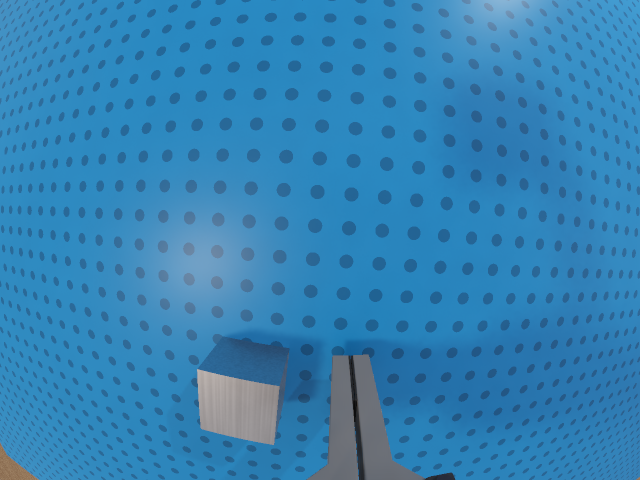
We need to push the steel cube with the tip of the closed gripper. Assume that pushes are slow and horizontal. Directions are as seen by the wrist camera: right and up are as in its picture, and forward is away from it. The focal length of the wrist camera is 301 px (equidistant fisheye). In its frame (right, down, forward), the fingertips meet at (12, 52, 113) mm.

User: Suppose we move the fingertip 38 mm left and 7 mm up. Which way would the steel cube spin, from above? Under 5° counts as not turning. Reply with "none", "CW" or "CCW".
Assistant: CCW
